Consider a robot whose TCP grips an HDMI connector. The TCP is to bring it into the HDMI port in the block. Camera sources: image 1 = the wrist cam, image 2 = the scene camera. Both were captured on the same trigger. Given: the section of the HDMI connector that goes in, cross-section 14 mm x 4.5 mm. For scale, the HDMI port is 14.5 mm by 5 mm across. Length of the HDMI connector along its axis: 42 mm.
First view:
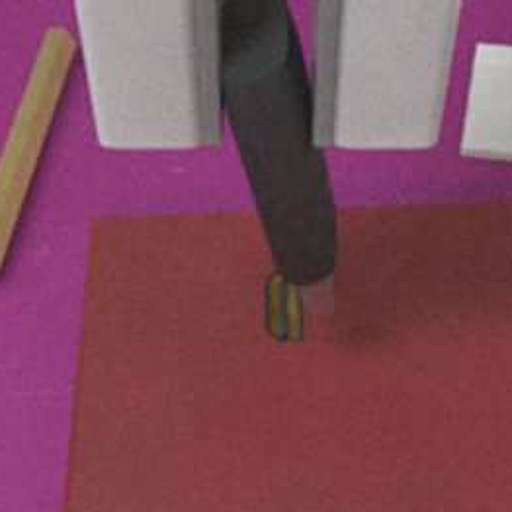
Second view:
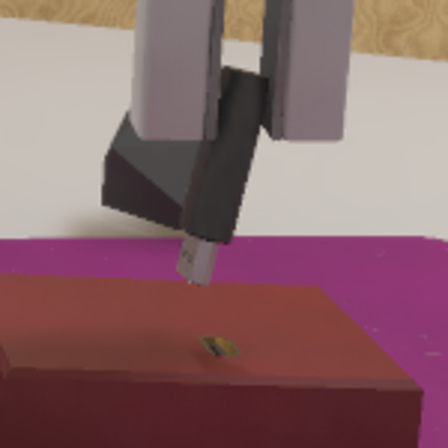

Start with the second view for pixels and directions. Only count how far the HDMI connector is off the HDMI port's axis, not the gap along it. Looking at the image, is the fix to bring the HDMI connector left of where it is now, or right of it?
The fix is to bring it right.
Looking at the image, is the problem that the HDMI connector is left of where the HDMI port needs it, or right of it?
It's left of it.
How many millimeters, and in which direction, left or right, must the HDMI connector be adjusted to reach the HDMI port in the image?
6.6 mm, right
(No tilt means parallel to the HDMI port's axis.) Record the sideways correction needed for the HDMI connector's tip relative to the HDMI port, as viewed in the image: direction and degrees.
Right, 9°
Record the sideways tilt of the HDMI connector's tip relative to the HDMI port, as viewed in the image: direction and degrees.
Left, 9°
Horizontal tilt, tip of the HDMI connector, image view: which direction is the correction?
Right
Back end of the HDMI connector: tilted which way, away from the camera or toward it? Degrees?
Away from the camera, 5°
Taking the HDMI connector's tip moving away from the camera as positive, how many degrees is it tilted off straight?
-5°
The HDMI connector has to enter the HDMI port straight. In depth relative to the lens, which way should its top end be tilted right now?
Toward the lens
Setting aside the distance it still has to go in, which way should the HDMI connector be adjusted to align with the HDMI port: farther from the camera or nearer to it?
Nearer
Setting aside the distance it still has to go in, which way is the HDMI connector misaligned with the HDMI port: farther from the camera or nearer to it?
Farther
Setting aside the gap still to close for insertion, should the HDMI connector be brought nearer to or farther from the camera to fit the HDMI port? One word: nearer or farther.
nearer
